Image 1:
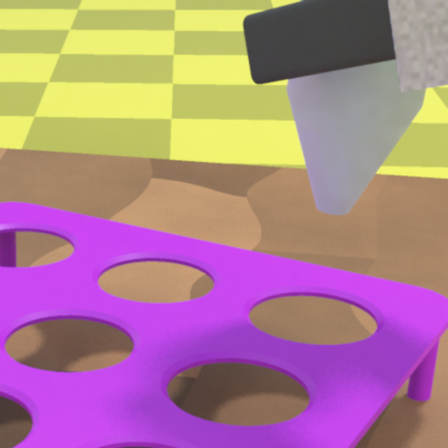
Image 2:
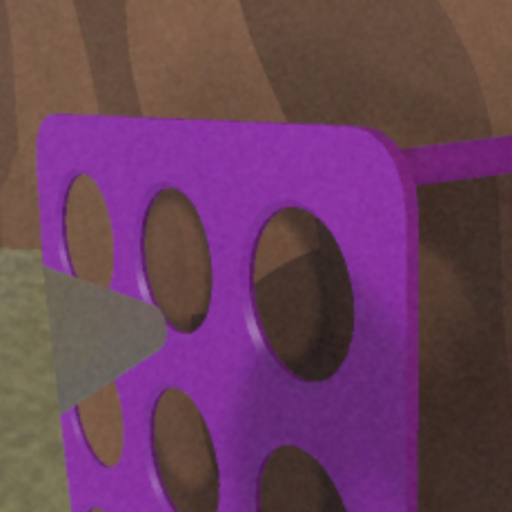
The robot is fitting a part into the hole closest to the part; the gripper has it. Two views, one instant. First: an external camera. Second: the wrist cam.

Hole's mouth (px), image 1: (312, 313)
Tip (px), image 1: (332, 209)
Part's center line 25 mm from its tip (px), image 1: (356, 84)
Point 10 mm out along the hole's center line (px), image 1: (317, 269)
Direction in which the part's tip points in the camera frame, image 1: [-0.06, 0.90, 0.43]
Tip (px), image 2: (154, 327)
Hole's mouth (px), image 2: (292, 296)
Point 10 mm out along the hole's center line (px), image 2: (232, 305)
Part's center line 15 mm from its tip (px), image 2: (57, 339)
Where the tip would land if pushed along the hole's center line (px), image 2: (301, 303)
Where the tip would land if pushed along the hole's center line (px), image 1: (321, 317)
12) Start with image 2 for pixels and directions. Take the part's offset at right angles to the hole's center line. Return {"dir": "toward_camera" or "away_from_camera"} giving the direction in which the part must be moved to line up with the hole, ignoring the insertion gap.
{"dir": "away_from_camera"}
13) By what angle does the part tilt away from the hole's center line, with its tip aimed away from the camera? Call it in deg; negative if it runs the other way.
4
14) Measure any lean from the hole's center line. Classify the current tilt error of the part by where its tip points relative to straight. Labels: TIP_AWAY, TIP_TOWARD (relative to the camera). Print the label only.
TIP_AWAY
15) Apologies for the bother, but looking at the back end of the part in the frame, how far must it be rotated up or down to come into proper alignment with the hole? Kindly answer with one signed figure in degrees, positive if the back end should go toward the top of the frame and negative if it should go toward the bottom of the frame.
-2°
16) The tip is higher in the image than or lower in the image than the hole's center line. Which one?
Lower
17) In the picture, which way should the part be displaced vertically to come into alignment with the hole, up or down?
Up
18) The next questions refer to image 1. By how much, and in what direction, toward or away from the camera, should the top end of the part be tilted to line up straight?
2° toward the camera
